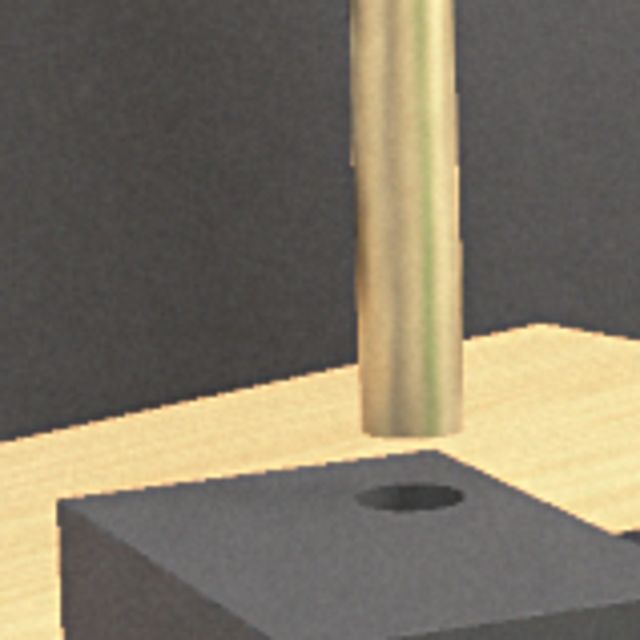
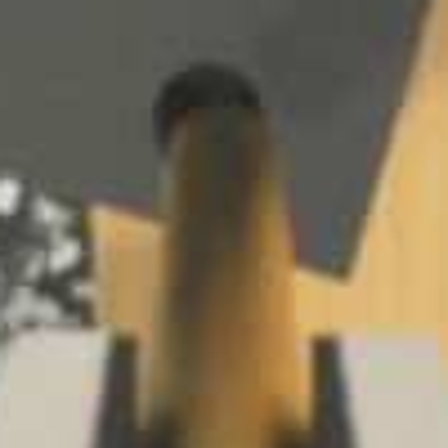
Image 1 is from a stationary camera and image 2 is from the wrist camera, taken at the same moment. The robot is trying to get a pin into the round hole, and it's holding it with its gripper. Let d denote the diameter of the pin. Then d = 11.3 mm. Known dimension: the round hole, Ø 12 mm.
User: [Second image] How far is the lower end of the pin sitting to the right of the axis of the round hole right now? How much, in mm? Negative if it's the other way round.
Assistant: 1.9
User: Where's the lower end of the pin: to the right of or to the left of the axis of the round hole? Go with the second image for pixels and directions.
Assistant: right
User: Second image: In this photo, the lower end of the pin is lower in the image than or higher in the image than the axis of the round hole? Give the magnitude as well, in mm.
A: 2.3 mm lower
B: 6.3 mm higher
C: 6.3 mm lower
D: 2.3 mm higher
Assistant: A
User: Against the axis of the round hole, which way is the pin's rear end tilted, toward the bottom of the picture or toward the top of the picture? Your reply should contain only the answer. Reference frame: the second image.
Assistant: down
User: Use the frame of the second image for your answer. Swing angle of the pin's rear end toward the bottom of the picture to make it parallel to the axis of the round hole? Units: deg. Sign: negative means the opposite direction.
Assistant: -2
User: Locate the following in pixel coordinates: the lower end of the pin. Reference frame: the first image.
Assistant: (412, 429)
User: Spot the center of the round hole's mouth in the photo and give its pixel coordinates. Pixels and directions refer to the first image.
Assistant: (410, 497)
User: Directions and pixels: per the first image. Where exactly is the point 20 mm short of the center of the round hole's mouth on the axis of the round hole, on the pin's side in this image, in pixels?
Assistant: (404, 312)
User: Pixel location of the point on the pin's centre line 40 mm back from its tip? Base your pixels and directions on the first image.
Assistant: (402, 57)
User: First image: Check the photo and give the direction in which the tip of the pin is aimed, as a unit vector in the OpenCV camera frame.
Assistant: [0.03, 1.00, 0.03]
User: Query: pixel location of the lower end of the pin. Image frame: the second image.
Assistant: (224, 158)
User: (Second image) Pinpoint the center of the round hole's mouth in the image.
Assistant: (208, 120)
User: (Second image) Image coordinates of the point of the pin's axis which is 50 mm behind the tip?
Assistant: (224, 344)
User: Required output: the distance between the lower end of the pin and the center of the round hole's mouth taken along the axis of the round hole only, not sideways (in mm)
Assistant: 6.7 mm
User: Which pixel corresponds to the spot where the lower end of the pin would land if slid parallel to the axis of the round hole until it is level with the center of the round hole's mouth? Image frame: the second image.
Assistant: (225, 142)
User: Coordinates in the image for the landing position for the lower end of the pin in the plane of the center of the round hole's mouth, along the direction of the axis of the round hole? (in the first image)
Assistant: (414, 490)
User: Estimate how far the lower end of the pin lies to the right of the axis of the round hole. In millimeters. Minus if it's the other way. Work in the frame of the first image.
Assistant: 0.5
